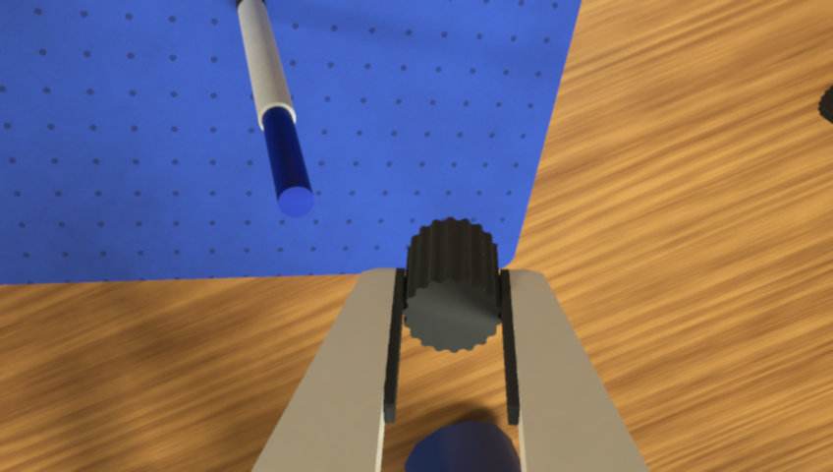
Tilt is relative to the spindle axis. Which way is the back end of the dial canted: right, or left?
It's canted left.

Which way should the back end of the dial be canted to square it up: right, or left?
It should be canted right.

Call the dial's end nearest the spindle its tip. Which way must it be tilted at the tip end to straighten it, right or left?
left

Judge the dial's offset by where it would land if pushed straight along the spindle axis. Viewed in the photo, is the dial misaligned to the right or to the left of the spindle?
Right

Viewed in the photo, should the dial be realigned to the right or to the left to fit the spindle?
Left

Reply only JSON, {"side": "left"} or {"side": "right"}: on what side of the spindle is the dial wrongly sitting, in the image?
{"side": "right"}

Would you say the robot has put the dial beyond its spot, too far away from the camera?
Yes

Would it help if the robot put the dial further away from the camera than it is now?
No
